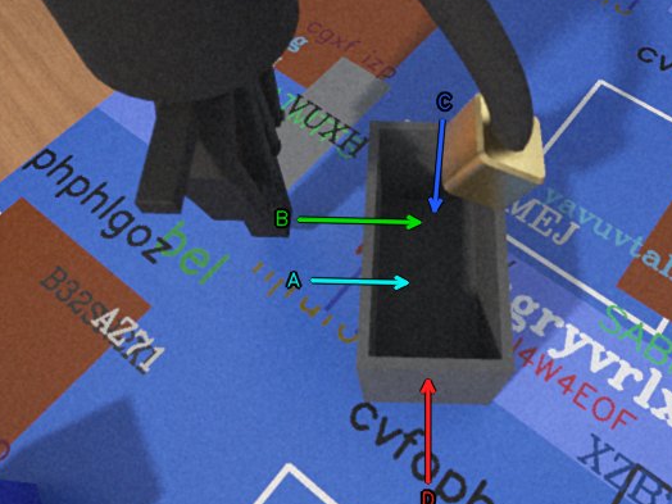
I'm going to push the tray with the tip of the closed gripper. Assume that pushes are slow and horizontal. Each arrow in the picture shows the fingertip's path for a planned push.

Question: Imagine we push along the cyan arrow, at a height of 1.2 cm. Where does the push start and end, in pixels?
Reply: From (312, 280) to (406, 282)

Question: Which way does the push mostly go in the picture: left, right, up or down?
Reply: right

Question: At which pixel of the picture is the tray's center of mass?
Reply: (429, 269)

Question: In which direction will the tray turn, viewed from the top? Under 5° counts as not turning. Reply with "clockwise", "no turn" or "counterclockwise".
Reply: no turn
